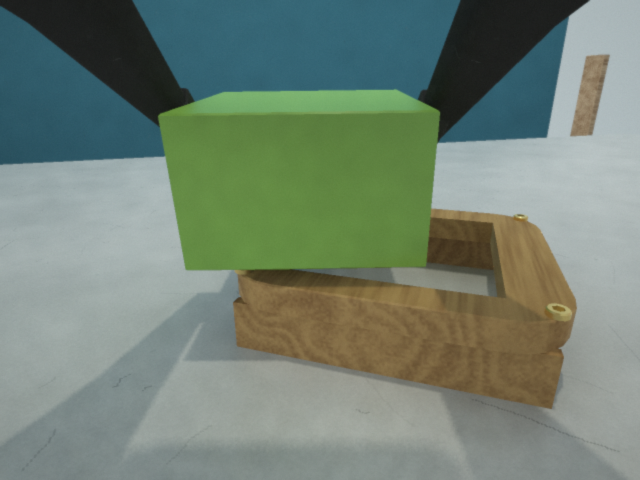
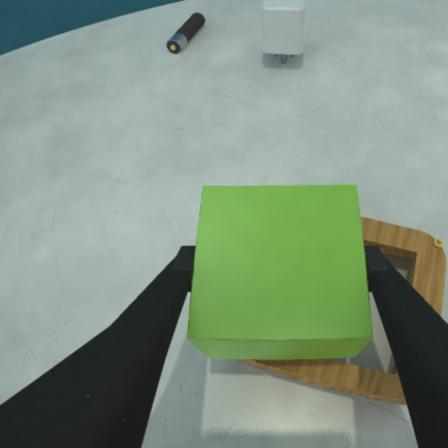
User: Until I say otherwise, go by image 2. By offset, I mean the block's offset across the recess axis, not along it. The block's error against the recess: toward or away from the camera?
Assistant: Toward
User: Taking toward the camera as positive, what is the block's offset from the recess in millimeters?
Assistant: 6.2 mm
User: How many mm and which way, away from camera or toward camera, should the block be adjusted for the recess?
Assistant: 6.2 mm away from the camera.
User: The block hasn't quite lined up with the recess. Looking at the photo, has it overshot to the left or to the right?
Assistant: It has overshot to the left.
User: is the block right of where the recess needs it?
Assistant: no
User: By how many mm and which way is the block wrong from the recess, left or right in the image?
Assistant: 25.6 mm left
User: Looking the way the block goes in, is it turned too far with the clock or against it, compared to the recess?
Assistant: Against it
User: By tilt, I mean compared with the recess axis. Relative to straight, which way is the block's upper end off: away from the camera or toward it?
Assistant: Its upper end is off toward the camera.
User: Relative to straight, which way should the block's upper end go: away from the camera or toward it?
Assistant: Its upper end should go away from the camera.
